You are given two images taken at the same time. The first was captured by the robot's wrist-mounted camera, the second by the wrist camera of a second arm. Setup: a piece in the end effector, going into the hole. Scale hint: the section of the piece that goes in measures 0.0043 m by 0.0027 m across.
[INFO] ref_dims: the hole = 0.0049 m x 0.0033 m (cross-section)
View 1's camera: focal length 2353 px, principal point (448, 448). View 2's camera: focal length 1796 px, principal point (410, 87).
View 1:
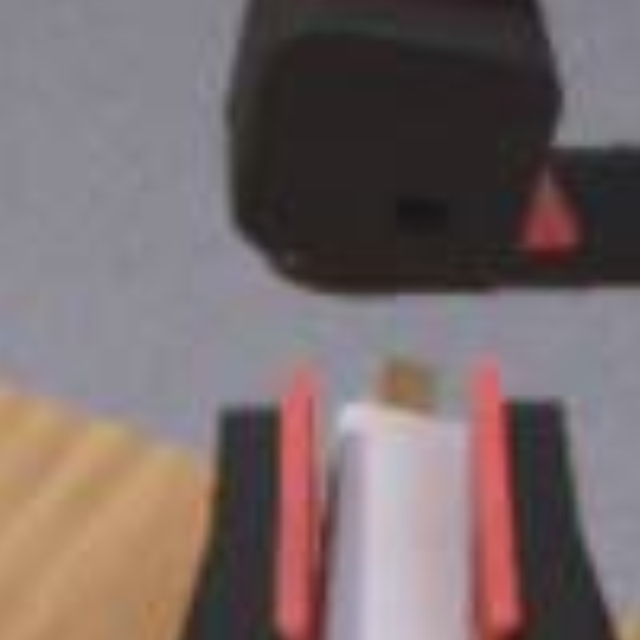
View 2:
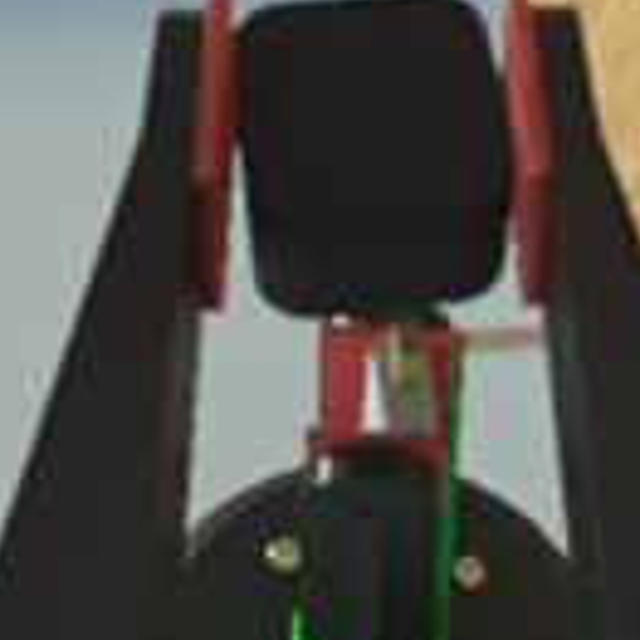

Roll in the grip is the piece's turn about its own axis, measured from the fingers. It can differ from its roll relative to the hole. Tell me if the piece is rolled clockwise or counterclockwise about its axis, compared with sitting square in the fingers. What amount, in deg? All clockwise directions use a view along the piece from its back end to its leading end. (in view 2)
Can't tell exactly from this view: probably between 22° clockwise and 8° counterclockwise. A closer look or another angle would help.
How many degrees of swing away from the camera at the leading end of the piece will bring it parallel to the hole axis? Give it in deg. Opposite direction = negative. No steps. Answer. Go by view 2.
+7
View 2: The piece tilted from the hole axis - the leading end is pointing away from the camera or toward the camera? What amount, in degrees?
toward, 7°
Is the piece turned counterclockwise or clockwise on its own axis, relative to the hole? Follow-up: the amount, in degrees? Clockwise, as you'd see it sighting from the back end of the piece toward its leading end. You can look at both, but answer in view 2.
Unclear from this view: somewhere between 22° clockwise and 8° counterclockwise. I'd look again from closer, or from another side.
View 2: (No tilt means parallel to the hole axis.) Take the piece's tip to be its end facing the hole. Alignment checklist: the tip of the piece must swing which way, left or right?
left
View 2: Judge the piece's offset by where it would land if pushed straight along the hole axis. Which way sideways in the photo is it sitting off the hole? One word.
left
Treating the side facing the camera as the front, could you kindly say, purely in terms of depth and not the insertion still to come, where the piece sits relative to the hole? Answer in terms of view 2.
Behind it
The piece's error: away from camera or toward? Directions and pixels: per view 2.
Away from the camera.
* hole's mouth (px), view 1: (421, 215)
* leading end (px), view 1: (406, 374)
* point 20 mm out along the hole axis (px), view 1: (443, 357)
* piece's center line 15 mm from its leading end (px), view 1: (400, 493)
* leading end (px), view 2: (409, 338)
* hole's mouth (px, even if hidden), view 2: (427, 228)
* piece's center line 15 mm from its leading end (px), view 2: (400, 399)
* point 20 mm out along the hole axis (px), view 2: (420, 345)
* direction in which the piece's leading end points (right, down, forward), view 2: [0.07, -0.58, -0.81]
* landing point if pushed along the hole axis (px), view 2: (415, 201)
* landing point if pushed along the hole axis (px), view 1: (383, 204)
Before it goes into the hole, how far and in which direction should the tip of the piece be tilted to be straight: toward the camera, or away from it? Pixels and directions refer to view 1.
3° toward the camera
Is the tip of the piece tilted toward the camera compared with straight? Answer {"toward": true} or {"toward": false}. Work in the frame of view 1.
{"toward": false}
